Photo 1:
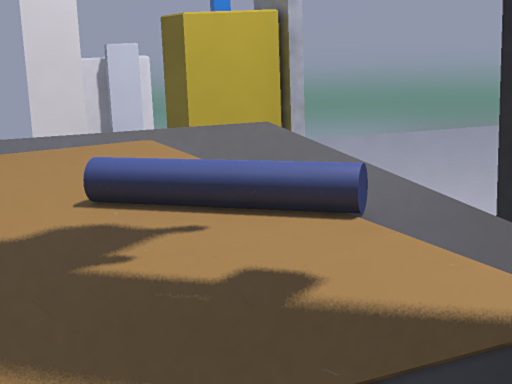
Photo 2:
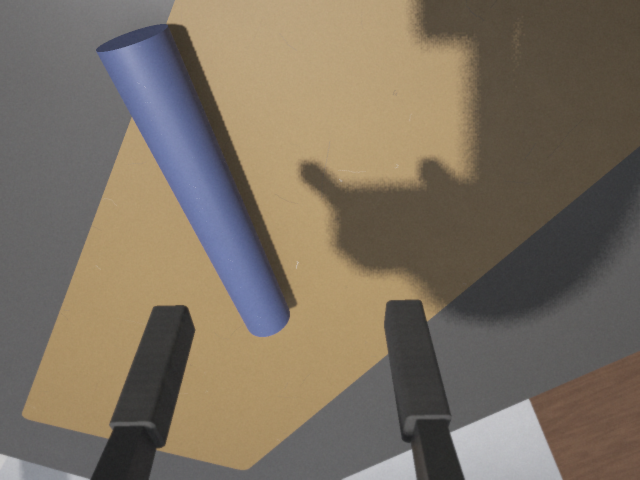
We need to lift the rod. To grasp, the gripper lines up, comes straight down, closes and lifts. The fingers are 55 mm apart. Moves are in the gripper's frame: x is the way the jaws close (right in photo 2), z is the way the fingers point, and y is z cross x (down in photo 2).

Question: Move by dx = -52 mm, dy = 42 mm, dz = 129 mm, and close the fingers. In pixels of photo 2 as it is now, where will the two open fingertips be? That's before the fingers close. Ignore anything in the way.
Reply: (165, 194) and (260, 191)

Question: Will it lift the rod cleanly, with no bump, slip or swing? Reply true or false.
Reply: true

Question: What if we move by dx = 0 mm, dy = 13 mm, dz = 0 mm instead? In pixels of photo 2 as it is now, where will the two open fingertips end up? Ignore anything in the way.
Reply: (201, 346) and (381, 342)

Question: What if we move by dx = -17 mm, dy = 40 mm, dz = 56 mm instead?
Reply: (199, 279) and (323, 276)

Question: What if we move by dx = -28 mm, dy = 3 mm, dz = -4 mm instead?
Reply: (94, 336) and (287, 332)

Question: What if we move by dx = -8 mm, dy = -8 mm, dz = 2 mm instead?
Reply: (160, 293) and (357, 289)
